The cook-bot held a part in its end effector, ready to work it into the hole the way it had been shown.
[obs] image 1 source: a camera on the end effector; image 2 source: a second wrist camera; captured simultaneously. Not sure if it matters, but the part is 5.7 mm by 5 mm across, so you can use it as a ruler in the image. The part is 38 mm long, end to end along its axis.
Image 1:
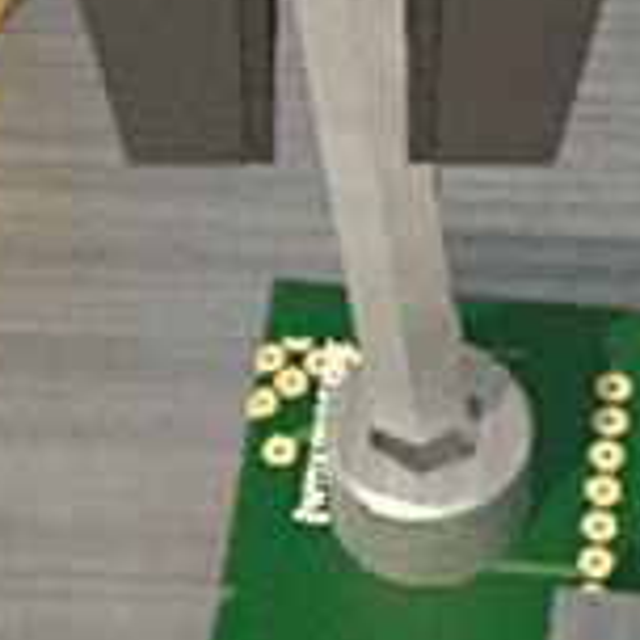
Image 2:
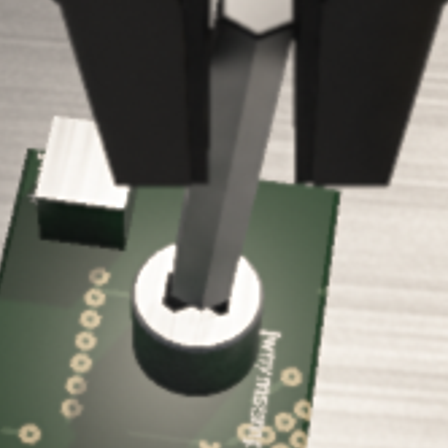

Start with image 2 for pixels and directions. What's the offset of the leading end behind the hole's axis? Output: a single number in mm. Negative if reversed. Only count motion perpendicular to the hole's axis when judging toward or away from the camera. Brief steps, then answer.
Image 2: leading end at (201, 283), hole at (197, 292)
Image 1: leading end at (421, 406), hole at (426, 423)
Let g be the gap along the axis, d the offset away from image 2's camera, and s the offset to the right in image 2
s ≈ 0.2 mm
In image 2 it looks 0.8 mm out along the axis: 0.55 g + 0.84 d = 0.8
In image 1 it looks 0.9 mm out along the axis: 0.53 g - 0.85 d + 0.03 s = 0.9
Solving: g = 1.6 mm, d = -0.1 mm
So: -0.1
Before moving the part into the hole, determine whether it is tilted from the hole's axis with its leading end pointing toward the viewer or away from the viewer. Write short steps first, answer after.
If it were straight, the part would be seen about 33° from end-on
It's seen about 29° from end-on
Its rear end leans 33 - 29 = 4° toward the viewer, so its leading end points away from the viewer
So: Away
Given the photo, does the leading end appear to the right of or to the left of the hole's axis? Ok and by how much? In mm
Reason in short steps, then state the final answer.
Leading end at (201, 283), hole at (197, 292)
Gap along the axis ≈ 1.6 mm
Pushed straight in, it lands at (200, 293)
Its miss has a component of 2.9 px to the right
Scale that way ≈ 11.85 px/mm
Offset = 2.9 / 11.85 = 0.2 mm
So: 0.2 mm right
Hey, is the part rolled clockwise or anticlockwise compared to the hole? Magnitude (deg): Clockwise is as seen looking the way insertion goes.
8° anticlockwise
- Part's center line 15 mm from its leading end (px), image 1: (390, 220)
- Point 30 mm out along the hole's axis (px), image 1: (413, 62)
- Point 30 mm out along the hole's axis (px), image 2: (206, 57)
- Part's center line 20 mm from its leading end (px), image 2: (227, 154)
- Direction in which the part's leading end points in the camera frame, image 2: [-0.12, 0.40, 0.91]
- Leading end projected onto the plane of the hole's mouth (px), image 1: (421, 422)
